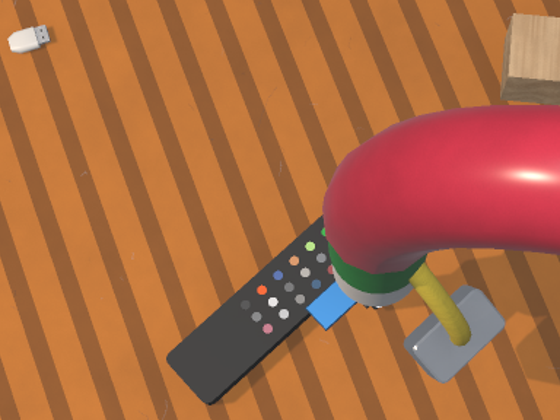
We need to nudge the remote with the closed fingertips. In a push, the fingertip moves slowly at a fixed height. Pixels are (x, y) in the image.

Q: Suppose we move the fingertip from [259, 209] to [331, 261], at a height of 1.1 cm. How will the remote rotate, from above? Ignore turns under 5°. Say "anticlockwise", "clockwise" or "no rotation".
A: clockwise
